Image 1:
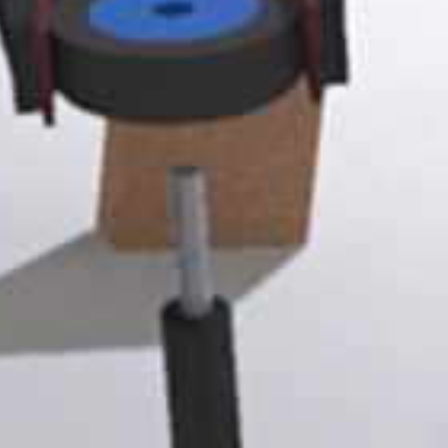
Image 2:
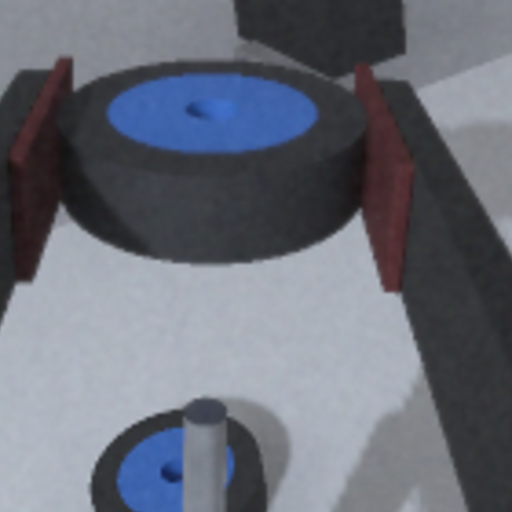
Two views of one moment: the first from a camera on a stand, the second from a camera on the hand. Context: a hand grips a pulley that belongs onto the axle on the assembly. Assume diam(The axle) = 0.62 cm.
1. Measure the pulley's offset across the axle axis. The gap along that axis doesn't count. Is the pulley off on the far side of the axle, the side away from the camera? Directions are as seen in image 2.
Yes

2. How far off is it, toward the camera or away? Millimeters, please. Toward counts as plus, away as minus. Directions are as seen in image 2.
-17.9 mm

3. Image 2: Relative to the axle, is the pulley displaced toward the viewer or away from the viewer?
Away from the viewer
